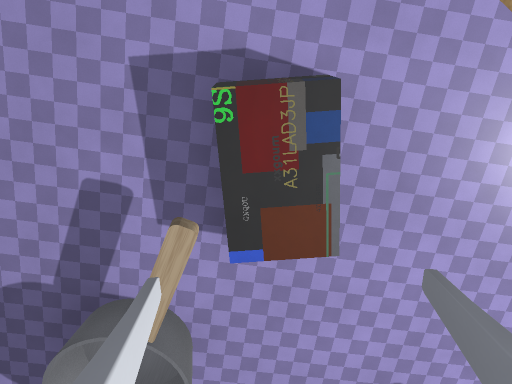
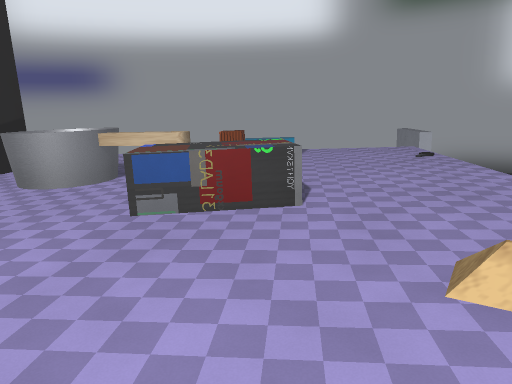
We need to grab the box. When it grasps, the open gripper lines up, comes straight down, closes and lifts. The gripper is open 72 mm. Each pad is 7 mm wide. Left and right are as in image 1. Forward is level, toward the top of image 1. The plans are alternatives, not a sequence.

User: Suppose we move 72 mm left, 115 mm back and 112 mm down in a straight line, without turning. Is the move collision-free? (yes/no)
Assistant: yes

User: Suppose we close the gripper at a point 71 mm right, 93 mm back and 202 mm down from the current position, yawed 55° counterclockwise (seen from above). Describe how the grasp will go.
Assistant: The fingers miss it, and close on air.
